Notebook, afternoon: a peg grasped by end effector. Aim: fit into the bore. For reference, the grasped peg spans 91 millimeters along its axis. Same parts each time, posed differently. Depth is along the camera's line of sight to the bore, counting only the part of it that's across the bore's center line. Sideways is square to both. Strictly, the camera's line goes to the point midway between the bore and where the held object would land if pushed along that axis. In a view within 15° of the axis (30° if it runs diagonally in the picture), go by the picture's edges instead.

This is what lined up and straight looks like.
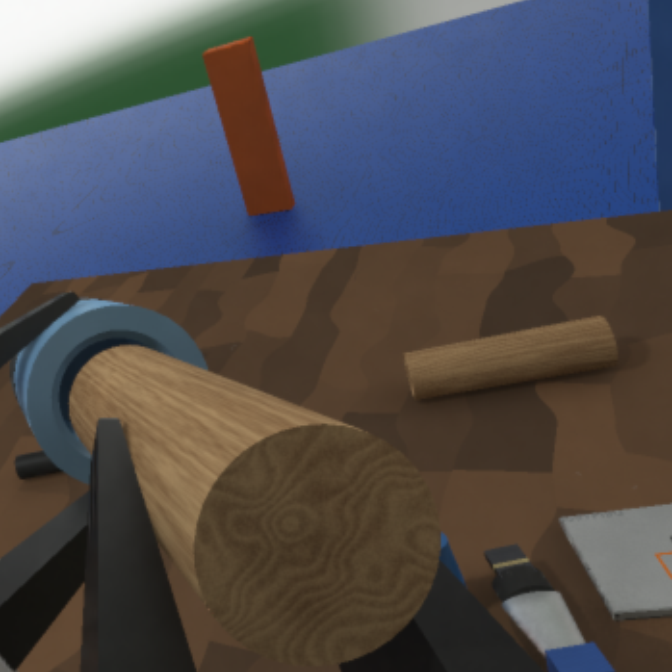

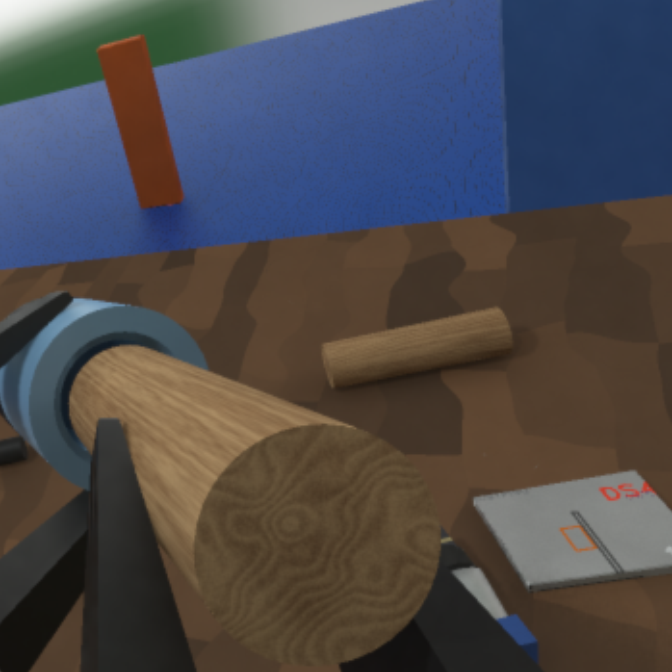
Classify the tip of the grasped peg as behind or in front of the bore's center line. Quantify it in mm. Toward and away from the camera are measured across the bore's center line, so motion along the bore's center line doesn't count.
0.0 mm
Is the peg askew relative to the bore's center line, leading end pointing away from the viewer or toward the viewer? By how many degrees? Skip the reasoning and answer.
away, 7 degrees
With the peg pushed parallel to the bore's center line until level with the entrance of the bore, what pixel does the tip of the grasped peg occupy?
(122, 401)

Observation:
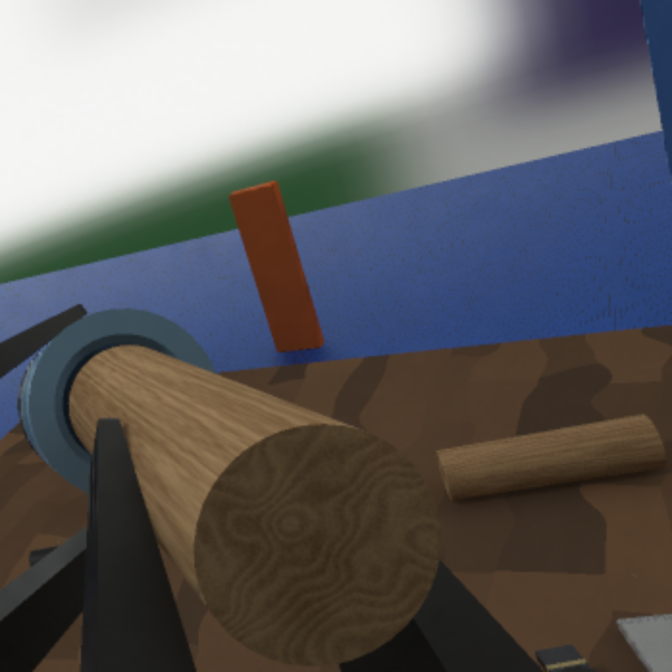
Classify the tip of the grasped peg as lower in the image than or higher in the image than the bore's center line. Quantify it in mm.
lower, 0.2 mm
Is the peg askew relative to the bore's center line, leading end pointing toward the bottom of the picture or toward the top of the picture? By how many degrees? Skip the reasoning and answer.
up, 10 degrees
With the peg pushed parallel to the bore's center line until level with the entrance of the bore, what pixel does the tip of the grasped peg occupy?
(125, 404)

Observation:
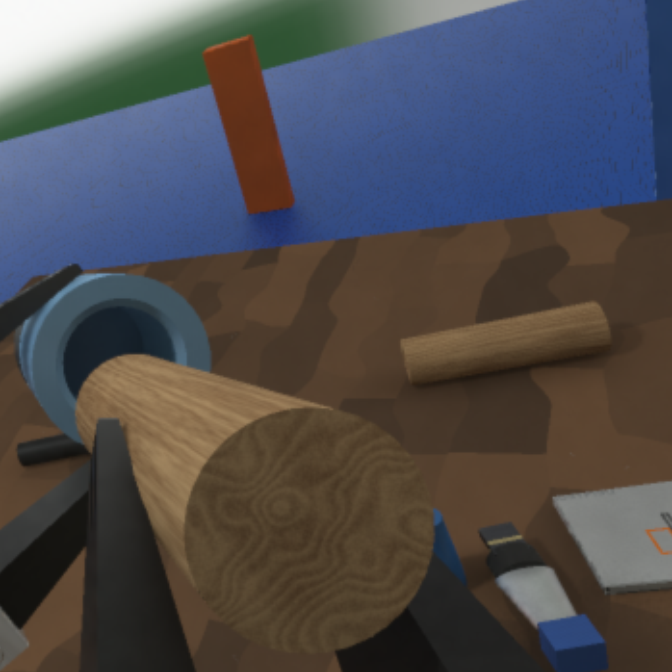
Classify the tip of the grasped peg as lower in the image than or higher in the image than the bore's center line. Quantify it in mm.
lower, 9.1 mm
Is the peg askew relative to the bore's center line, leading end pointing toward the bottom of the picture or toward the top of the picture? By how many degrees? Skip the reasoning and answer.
down, 2 degrees
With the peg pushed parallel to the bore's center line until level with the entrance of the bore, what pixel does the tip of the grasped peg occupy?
(119, 401)
